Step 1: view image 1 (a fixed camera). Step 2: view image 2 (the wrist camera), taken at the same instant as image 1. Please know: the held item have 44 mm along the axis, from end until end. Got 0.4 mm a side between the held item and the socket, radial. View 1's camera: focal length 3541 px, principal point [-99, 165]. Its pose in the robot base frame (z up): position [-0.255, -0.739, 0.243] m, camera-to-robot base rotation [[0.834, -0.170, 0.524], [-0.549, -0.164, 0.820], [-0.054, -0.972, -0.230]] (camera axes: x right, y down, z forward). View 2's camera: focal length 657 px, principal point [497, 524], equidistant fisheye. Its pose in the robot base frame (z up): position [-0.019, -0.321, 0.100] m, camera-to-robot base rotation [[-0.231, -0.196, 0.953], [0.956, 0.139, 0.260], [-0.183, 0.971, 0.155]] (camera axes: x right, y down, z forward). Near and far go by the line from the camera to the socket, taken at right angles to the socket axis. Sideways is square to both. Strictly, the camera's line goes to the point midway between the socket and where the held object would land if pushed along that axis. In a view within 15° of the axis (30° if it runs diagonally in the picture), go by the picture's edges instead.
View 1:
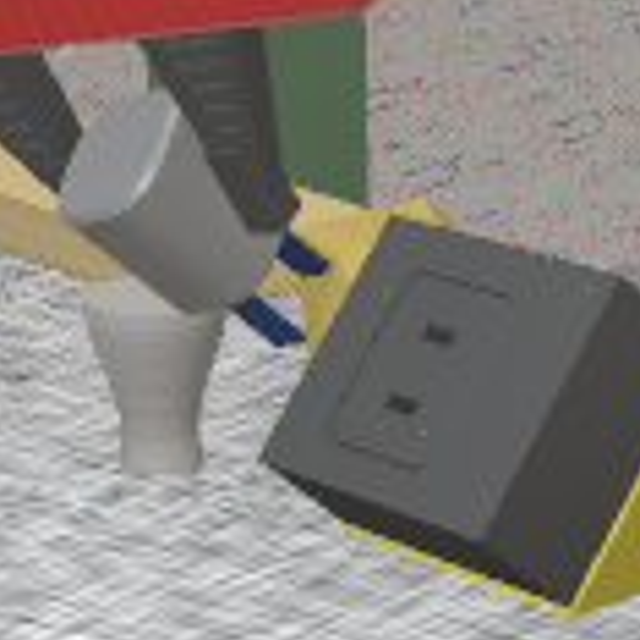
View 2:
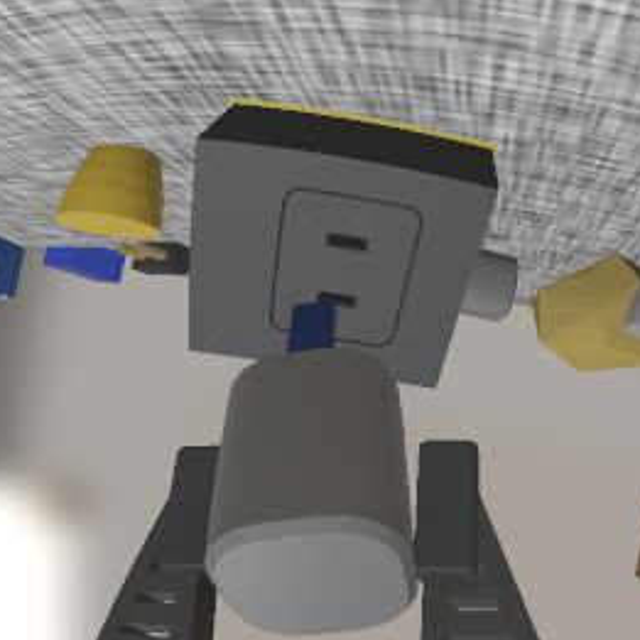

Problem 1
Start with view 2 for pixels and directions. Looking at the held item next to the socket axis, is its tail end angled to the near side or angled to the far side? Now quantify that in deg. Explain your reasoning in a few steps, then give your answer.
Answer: If it were straight, the held item would be seen about 35° from end-on
It's seen about 38° from end-on
Its tail end leans 38 - 35 = 3° to the far side, so its tip points to the near side
Answer: Far side, 3 degrees
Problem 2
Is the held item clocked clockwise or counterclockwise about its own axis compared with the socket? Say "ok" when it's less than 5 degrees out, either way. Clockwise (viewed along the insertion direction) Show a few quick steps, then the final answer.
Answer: Across its tip, its midline runs from [302, 340] to [342, 335]
Matched to the socket, that would run from [302, 336] to [342, 339]
So it's rolled about 17° counterclockwise
Answer: Counterclockwise
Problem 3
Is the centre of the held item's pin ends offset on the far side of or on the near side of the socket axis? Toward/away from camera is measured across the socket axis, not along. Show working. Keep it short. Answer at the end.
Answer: View 2: tip at [322, 338], socket at [341, 271]
View 1: tip at [305, 307], socket at [418, 369]
Let g be the gap along the axis, d the offset away from view 2's camera, and s the offset to the right in view 2
s ≈ -0.3 mm
In view 2 it looks 10.5 mm out along the axis: 0.49 g + 0.87 d = 10.5
In view 1 it looks 19.5 mm out along the axis: 0.74 g + 0.11 d + 0.66 s = 19.5
Solving: g = 27.1 mm, d = -3.2 mm
Answer: Near side
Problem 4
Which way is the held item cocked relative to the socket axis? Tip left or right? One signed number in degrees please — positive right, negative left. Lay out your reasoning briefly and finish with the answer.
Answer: Tip at [322, 338]
30 mm back along its center line: [315, 490]
If it were straight, that would be at [289, 481]
The difference has a component of 27.3 px right
At about 8.19 px/mm, that's 27.3 / 8.19 = 3.3 mm
Its tail end leans asin(3.3 / 30) = 6° that way, so its tip points left
Answer: -6
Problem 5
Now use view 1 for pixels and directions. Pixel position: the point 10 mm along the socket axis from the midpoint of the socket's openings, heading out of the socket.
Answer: [381, 340]
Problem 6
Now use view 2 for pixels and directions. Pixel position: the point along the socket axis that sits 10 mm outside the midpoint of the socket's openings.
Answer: [334, 298]
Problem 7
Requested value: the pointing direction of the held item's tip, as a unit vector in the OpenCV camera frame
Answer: [-0.15, -0.81, 0.57]
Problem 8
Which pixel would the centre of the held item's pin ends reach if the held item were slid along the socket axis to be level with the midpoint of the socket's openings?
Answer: [344, 256]
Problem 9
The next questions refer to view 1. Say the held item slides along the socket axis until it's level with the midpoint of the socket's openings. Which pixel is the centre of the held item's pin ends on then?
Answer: [409, 387]
